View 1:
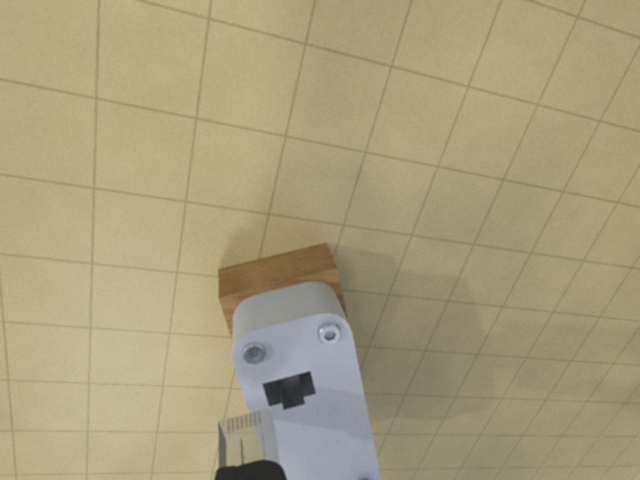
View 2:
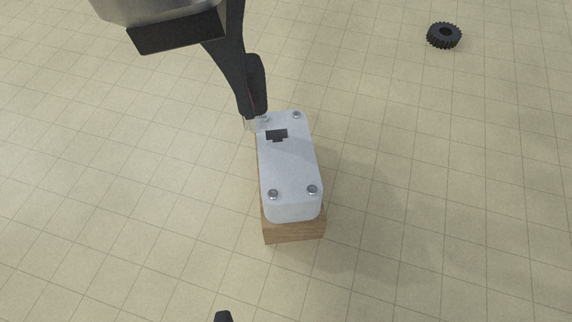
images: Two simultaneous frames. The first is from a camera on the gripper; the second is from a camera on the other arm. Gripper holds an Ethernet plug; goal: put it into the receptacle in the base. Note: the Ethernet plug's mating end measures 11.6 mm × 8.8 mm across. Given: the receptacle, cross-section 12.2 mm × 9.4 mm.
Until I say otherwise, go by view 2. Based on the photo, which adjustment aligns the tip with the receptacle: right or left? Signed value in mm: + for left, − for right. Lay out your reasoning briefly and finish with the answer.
Tip at [255, 124], receptacle at [276, 134]
Gap along the axis ≈ 8.5 mm
Pushed straight in, it lands at [257, 135]
Its miss has a component of 19.7 px left
Scale that way ≈ 1.83 px/mm
Offset = 19.7 / 1.83 = 10.8 mm
=> -10.8
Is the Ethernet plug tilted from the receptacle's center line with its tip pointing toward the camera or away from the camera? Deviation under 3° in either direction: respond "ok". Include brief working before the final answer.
If it were straight, the Ethernet plug would be seen about 46° from end-on
It's seen about 37° from end-on
Its back end leans 46 - 37 = 9° toward the camera, so its tip points away from the camera
=> Away
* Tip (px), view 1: [247, 422]
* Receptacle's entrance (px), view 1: [289, 388]
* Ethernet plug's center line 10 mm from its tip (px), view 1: [249, 461]
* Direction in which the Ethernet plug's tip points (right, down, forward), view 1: [-0.19, -0.49, 0.85]
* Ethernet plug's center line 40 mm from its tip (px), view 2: [247, 65]
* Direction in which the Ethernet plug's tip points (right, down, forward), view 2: [0.01, 0.49, 0.87]
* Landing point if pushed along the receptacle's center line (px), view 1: [246, 398]
